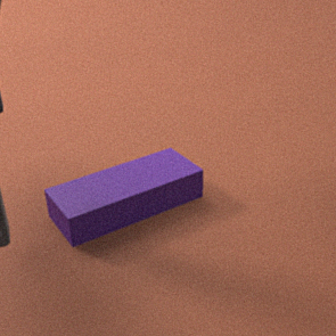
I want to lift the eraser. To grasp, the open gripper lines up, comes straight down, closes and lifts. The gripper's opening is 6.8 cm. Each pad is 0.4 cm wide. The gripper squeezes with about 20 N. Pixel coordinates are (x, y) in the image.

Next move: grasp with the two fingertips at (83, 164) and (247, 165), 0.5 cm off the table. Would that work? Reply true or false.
false
